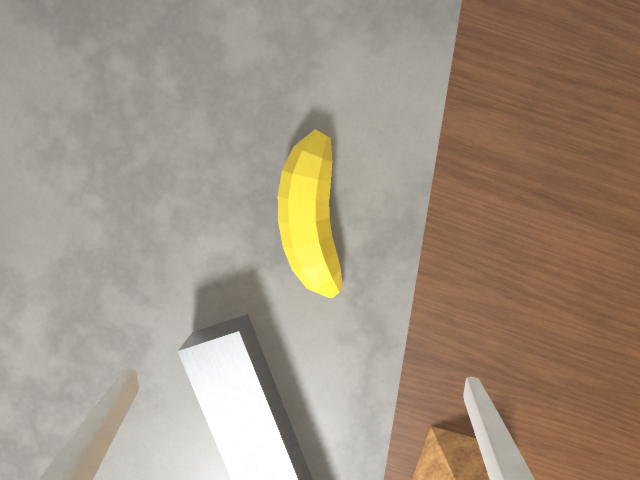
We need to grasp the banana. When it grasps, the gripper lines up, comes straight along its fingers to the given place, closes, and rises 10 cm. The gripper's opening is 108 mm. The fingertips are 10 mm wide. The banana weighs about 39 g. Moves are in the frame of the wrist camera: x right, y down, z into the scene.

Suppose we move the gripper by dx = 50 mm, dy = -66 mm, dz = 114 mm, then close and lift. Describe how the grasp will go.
A finger hits the banana on the way in.

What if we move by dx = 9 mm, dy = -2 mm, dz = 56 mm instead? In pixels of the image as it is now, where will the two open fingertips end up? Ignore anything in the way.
(204, 339) and (446, 344)
